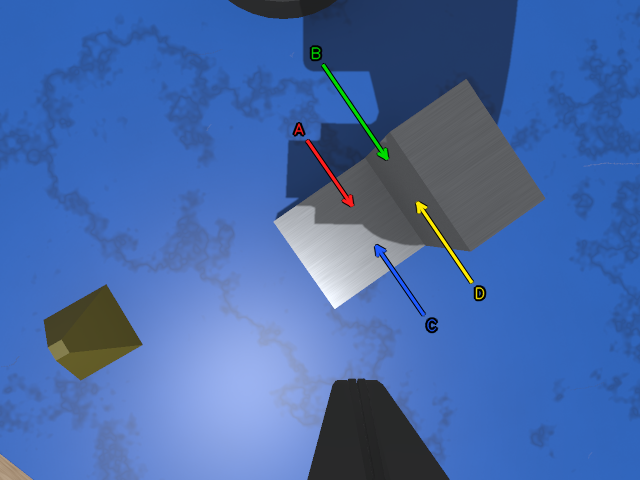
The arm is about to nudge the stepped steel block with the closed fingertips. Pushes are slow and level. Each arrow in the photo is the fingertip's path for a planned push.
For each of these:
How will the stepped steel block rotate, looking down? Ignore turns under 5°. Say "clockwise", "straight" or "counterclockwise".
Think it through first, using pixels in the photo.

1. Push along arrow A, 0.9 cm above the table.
Center of mass: (416, 190)
Path: (307, 141) to (351, 204)
Looking along the push, its line passes 2.5 cm right of the center of mass.
Pushing on the right turns it counterclockwise.
Answer: counterclockwise
